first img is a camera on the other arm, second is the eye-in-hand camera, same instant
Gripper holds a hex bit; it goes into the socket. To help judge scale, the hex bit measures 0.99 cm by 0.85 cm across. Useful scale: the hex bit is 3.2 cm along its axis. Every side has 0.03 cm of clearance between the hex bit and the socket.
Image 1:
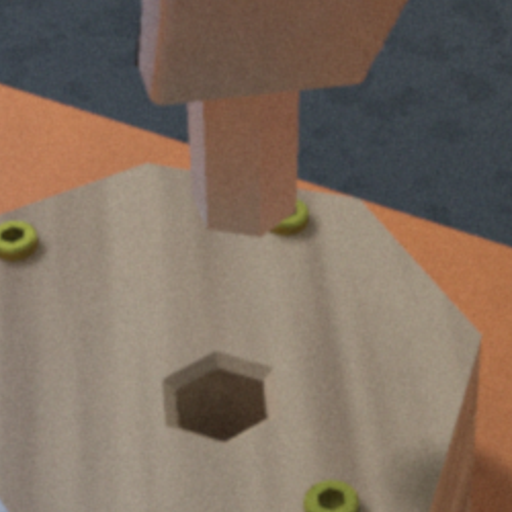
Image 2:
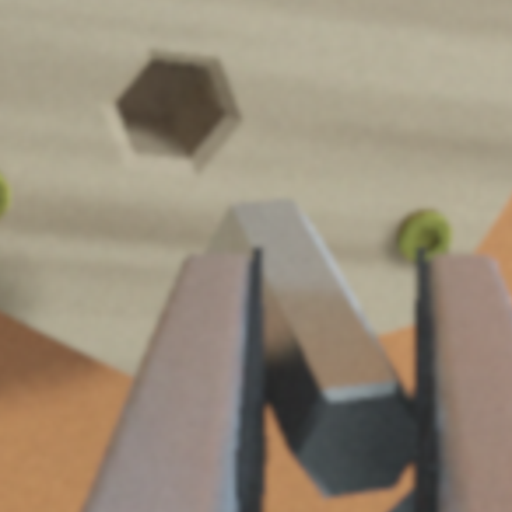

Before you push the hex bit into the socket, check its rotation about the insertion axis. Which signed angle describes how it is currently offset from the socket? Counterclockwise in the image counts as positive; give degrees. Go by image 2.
+13°

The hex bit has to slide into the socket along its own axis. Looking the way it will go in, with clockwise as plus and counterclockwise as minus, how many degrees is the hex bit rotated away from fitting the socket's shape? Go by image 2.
-13°

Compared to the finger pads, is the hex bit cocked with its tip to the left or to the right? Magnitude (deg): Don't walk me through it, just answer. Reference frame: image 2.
Left, 14 degrees

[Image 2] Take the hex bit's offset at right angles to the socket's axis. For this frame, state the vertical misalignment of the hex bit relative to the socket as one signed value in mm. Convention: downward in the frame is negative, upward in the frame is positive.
-4.7 mm

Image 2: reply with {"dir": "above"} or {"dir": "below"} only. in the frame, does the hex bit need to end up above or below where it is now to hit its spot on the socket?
{"dir": "above"}

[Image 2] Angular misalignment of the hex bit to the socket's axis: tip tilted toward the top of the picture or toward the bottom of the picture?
Up

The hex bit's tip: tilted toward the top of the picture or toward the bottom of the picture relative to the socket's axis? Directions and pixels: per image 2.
Up
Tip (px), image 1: (244, 207)
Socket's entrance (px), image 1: (220, 396)
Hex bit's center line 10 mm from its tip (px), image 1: (242, 122)
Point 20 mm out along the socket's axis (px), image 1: (203, 248)
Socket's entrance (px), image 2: (172, 113)
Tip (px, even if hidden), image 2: (261, 246)
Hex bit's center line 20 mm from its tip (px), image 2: (318, 359)
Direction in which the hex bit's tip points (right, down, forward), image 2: [-0.24, -0.29, 0.92]
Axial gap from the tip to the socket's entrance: 2.14 cm
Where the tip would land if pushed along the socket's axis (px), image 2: (203, 160)
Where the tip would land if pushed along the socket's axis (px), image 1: (257, 367)
